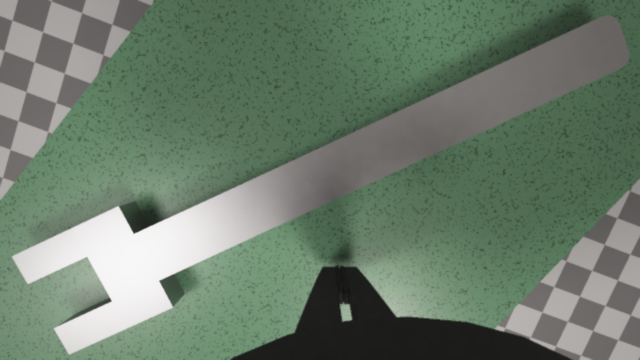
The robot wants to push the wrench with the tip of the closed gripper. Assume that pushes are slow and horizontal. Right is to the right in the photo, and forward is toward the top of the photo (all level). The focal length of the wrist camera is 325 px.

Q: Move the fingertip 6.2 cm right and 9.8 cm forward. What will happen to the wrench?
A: It slides, and turns counterclockwise by about 15° (seen from above).

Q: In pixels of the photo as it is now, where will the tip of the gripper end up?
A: (499, 30)

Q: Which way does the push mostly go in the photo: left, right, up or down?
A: up

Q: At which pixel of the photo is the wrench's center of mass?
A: (295, 187)

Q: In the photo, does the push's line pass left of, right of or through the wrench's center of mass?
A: Right of it
